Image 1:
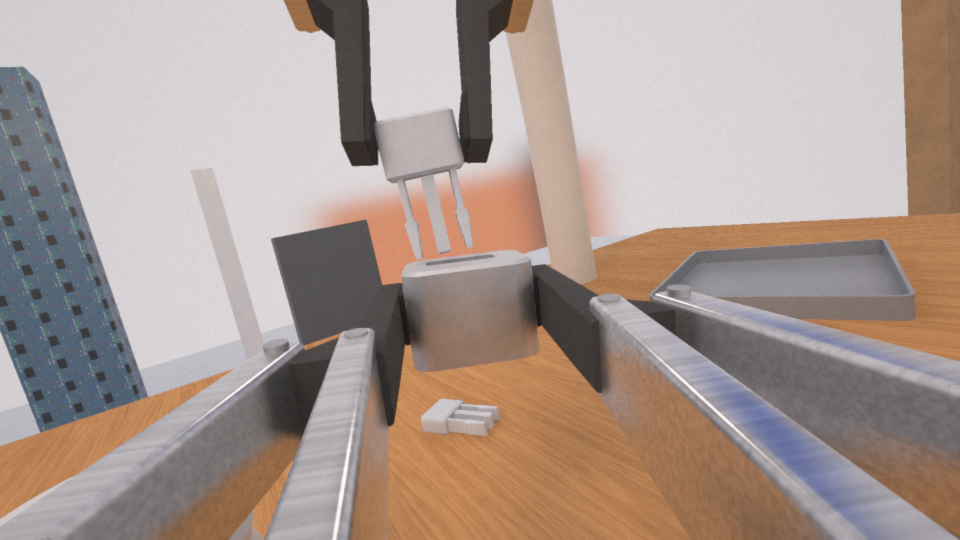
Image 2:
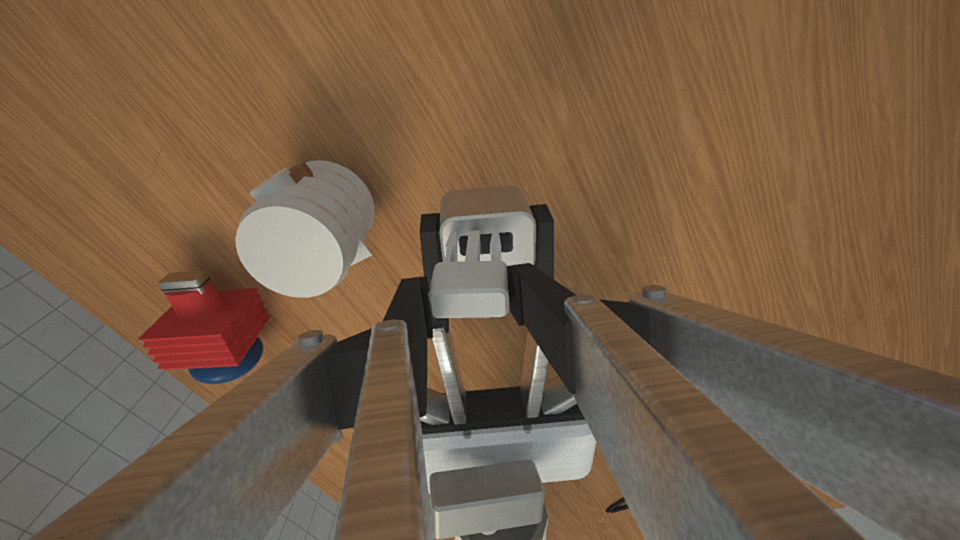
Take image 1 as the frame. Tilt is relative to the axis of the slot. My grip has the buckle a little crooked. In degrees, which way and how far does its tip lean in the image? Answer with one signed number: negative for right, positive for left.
-6°

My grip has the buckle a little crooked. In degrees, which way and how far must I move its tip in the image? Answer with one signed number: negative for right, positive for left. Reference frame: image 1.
6°

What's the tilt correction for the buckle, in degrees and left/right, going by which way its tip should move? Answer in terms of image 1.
6° left

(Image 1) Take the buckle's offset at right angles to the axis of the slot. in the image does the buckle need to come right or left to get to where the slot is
right

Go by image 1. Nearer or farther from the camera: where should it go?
nearer

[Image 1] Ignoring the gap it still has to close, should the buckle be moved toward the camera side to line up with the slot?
Yes

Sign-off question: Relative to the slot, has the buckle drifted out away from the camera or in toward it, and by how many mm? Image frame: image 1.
Out away from the camera, 4 mm
